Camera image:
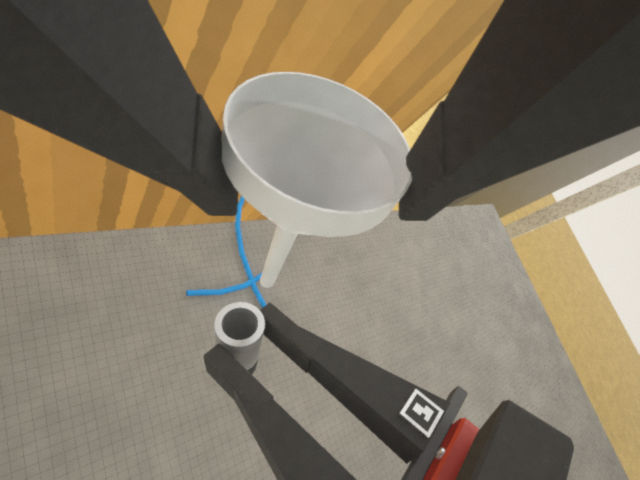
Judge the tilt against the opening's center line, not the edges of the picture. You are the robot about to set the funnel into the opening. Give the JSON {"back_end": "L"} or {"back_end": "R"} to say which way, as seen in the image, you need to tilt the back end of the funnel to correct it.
{"back_end": "L"}
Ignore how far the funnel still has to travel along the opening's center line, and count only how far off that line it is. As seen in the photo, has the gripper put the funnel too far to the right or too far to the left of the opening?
It has put it too far to the right.
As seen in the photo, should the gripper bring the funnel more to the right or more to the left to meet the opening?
It should bring it more to the left.
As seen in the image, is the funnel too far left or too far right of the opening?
Too far right
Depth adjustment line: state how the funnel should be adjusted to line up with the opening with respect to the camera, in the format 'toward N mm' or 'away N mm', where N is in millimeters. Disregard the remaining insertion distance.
toward 13.8 mm
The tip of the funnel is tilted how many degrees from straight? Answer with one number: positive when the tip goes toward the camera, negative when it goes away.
-7°
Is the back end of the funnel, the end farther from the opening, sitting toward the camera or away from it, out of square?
Toward the camera
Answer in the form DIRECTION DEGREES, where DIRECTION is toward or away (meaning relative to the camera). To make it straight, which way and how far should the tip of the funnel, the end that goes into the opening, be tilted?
toward 7
